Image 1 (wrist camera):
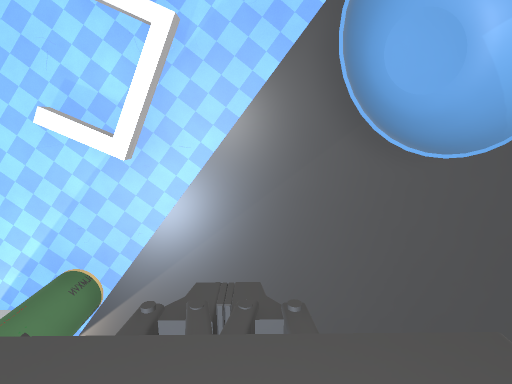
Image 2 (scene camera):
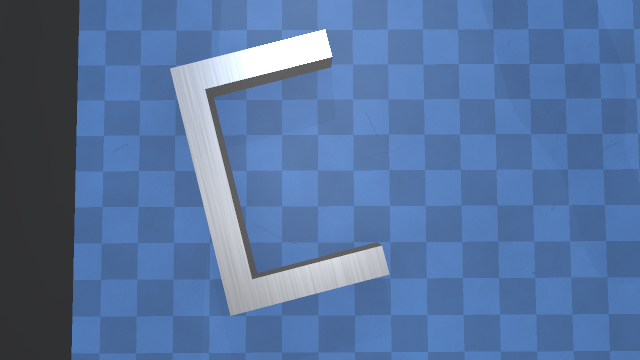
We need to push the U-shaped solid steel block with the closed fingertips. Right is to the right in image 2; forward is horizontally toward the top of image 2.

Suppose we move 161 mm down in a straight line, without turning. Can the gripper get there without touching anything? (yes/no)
yes
